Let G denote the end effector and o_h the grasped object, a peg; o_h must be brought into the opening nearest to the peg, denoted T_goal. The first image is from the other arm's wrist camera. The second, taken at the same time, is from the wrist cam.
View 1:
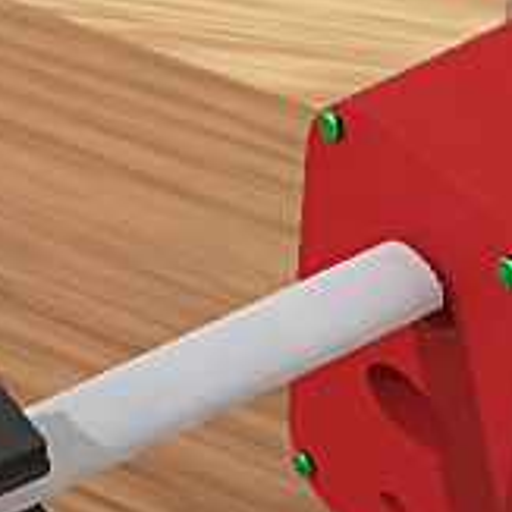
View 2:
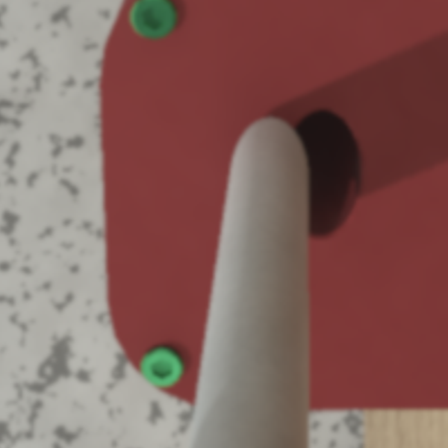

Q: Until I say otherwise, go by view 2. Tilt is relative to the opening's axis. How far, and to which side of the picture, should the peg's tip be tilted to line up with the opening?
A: 2° to the left
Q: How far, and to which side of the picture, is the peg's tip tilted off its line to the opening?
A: 2° to the right
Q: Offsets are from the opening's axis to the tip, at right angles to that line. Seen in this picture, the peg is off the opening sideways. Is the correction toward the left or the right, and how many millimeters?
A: Toward the right, 5.1 mm
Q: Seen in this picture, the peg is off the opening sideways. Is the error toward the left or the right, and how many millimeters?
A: Toward the left, 5.1 mm
